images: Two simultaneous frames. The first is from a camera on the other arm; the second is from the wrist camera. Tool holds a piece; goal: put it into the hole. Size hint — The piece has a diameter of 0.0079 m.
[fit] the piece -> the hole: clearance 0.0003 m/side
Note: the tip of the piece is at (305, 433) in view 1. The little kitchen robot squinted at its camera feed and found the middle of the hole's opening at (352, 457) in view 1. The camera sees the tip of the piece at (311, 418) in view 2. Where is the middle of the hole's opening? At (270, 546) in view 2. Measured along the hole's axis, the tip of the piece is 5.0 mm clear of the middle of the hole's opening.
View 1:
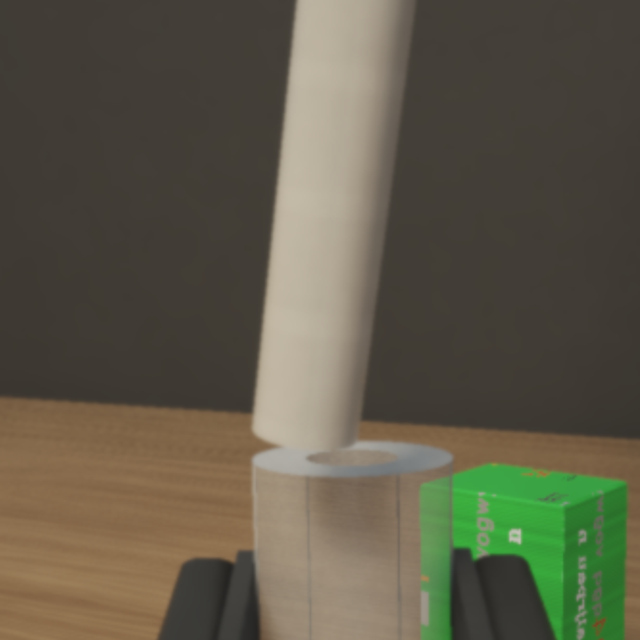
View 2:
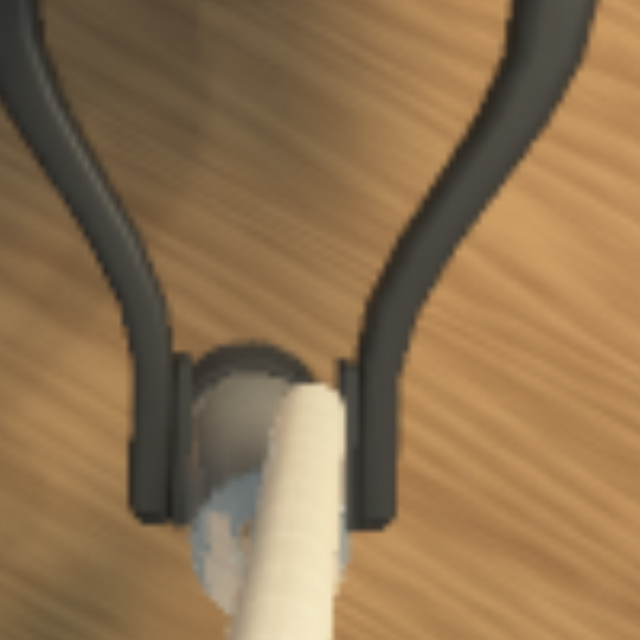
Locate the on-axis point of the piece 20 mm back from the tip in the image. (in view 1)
(336, 165)
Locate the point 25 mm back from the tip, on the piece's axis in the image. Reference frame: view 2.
(303, 475)
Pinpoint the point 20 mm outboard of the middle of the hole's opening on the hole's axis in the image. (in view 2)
(284, 630)
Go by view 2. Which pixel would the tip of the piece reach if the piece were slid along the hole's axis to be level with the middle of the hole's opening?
(307, 401)
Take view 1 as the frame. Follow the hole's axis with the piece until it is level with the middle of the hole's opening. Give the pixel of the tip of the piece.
(306, 497)
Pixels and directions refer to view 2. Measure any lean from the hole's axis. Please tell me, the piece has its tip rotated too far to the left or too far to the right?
Too far to the right.
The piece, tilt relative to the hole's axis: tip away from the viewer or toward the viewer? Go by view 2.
away
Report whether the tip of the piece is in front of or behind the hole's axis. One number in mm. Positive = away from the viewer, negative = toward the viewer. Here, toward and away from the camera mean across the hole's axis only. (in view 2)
-15.8
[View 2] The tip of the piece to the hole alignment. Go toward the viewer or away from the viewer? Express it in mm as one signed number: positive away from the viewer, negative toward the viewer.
+15.8
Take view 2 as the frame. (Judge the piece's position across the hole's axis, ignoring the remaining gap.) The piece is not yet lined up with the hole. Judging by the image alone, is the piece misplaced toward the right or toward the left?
Toward the right
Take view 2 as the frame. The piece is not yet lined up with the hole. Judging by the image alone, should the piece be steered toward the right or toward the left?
Toward the left
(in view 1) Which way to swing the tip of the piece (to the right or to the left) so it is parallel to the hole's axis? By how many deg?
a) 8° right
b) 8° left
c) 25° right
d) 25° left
a
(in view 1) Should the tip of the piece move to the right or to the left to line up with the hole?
right
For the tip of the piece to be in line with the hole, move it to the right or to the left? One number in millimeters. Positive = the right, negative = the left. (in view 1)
+3.9
